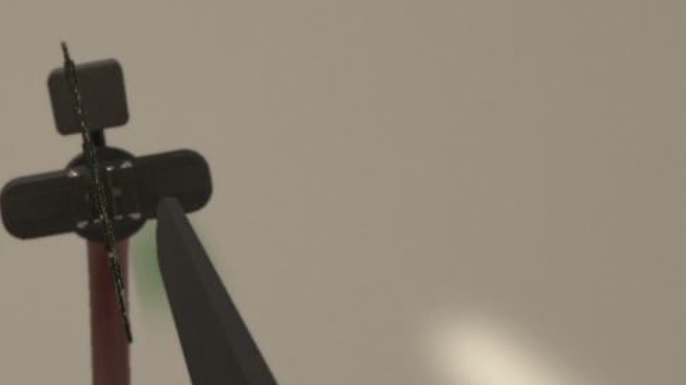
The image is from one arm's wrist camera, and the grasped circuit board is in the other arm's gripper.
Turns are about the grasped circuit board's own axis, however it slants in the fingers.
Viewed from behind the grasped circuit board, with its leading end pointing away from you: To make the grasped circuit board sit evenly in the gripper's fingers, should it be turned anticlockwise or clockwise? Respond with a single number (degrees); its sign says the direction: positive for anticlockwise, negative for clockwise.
+3.1

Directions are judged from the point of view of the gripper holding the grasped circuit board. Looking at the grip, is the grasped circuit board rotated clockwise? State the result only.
Yes
